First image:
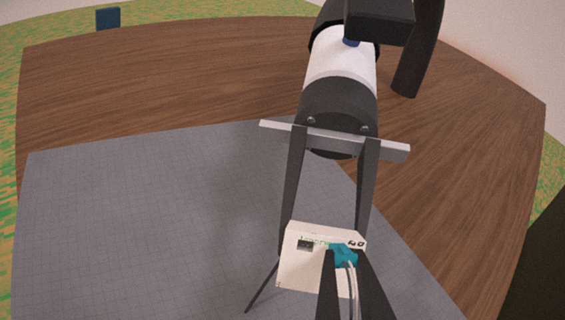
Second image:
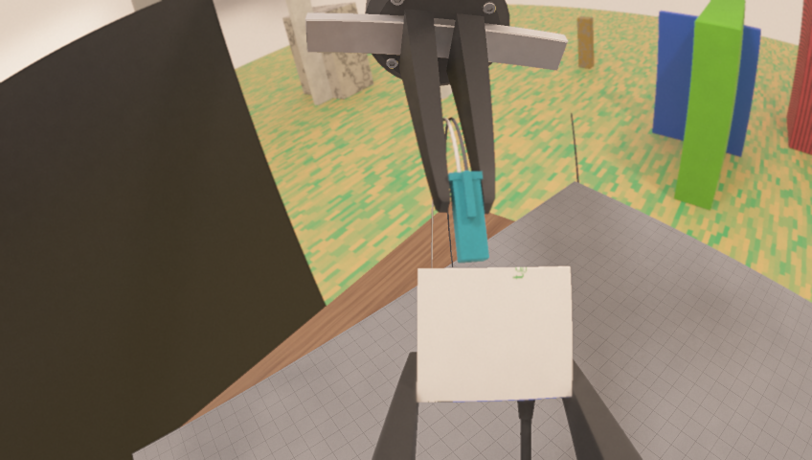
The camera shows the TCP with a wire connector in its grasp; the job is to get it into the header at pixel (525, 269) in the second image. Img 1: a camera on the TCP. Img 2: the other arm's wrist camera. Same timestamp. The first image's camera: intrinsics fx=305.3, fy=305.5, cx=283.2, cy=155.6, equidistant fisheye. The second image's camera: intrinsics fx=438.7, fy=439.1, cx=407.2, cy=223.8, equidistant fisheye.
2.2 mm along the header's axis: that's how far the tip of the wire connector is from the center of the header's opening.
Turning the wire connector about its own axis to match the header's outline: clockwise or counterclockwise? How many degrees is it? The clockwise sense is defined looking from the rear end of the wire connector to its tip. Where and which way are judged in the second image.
clockwise, 9.7 degrees
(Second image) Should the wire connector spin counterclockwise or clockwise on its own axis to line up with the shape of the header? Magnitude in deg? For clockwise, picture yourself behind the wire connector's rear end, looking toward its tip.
clockwise, 9.7 degrees
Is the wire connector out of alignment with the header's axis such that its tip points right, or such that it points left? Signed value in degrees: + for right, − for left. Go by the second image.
5.0
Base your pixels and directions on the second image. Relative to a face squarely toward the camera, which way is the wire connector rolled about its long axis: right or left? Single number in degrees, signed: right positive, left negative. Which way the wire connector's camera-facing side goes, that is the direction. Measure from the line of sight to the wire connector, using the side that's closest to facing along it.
14.6
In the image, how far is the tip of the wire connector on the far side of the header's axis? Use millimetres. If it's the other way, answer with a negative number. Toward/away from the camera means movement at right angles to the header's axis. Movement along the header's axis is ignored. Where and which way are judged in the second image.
-4
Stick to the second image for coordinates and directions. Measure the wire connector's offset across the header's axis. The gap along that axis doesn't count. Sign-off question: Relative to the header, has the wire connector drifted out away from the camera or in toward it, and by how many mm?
In toward the camera, 4 mm
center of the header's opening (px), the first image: (305,245)
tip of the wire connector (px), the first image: (336,247)
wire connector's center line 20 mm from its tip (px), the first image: (345,260)
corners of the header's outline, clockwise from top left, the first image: (298,239), (314,242), (312,252), (296,249)
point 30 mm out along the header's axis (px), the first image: (303,264)
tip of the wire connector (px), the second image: (473,261)
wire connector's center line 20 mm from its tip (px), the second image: (464,183)
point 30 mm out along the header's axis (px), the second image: (519,156)
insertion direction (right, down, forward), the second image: [-0.01, 0.98, -0.21]
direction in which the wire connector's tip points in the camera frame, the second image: [0.08, 0.97, -0.22]
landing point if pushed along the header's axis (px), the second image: (473,270)
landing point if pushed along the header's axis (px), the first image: (335,246)
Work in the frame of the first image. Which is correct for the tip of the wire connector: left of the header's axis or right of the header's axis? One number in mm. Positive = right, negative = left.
13
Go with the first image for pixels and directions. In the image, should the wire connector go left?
Yes
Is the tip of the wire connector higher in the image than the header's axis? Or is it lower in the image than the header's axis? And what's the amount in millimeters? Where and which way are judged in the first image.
0 mm
